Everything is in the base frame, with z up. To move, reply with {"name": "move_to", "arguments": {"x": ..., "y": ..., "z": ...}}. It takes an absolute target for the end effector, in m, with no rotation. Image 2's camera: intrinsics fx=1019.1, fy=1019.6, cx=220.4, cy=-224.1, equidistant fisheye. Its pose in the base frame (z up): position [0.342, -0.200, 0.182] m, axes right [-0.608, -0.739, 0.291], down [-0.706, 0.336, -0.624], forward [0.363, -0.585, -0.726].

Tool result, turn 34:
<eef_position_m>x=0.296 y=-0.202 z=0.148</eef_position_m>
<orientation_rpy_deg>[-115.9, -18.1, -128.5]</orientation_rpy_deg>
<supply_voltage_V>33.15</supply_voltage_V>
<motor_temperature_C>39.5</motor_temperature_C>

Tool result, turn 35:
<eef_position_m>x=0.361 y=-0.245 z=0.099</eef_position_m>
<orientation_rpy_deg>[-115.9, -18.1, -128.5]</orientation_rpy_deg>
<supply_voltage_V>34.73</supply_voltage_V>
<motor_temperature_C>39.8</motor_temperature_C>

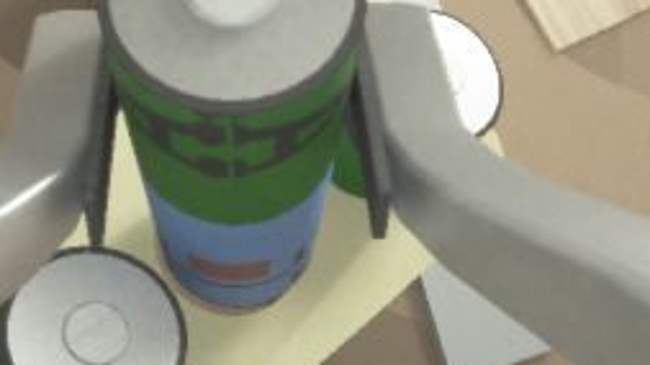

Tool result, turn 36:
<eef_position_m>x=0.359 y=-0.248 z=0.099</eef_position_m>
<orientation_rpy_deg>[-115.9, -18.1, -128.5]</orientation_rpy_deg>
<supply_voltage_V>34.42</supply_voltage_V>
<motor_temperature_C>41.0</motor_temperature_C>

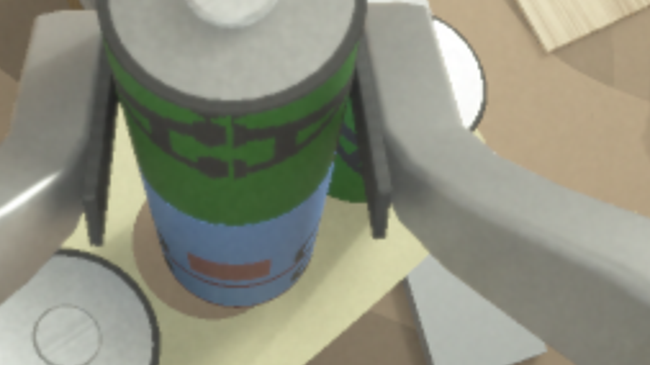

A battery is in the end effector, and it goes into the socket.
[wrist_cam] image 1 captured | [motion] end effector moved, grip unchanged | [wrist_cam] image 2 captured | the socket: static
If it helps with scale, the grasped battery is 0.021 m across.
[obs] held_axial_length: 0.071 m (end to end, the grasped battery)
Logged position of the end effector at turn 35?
x=0.361 y=-0.245 z=0.099
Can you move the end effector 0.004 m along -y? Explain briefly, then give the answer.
Now at x=0.359 y=-0.248 z=0.099
Move by x=0.000 y=-0.004 z=0.000
x: 0.359 + 0.000 = 0.359
y: -0.248 - 0.004 = -0.252
z: 0.099 + 0.000 = 0.099
So: {"name": "move_to", "arguments": {"x": 0.359, "y": -0.252, "z": 0.099}}
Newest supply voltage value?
34.42 V
